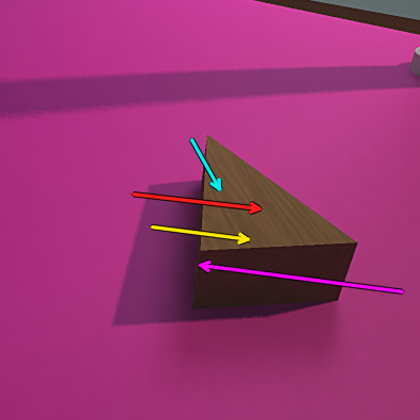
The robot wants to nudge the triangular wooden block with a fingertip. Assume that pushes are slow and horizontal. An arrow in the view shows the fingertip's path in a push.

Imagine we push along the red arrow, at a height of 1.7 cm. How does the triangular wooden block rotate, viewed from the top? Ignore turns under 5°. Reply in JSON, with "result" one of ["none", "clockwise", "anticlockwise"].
{"result": "clockwise"}
